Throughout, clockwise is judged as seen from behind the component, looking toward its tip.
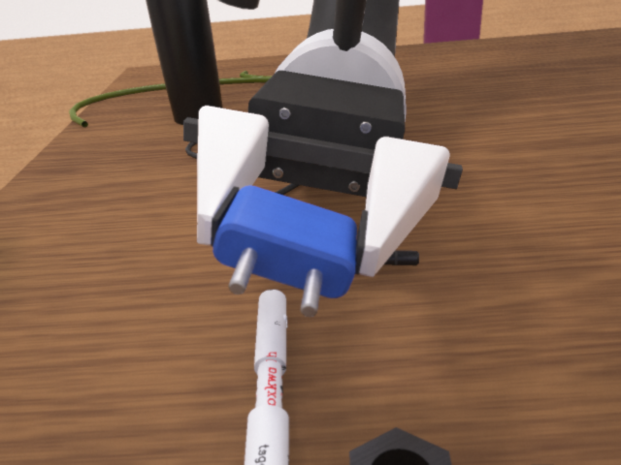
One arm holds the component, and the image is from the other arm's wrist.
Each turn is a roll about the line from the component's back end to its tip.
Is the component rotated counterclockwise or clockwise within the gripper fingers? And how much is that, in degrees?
counterclockwise, 10 degrees
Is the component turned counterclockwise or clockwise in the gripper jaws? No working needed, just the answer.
counterclockwise
